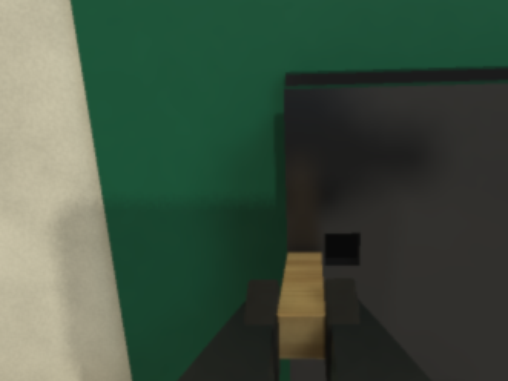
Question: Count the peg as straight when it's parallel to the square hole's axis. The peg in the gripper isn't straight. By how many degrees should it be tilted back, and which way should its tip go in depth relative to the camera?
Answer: 11°, tip toward the camera
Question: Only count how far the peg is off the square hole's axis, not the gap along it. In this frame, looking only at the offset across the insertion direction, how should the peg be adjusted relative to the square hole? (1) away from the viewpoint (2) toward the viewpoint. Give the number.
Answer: 2
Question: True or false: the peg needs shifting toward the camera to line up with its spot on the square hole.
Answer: True
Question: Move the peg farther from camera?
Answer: No
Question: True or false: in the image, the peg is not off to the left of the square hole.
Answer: False
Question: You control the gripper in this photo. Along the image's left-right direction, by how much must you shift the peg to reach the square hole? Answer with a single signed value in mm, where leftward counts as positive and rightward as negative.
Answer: -9.1 mm
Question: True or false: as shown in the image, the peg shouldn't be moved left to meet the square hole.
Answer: True
